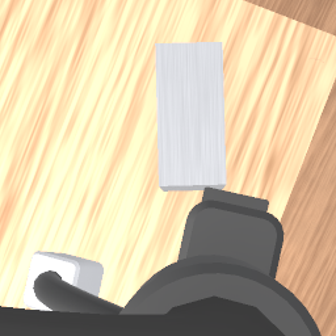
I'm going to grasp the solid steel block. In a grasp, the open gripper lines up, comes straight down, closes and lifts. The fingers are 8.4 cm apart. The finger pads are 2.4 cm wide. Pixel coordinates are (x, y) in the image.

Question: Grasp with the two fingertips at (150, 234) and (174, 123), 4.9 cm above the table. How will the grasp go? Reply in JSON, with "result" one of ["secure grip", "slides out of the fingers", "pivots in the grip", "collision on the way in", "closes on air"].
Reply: {"result": "collision on the way in"}
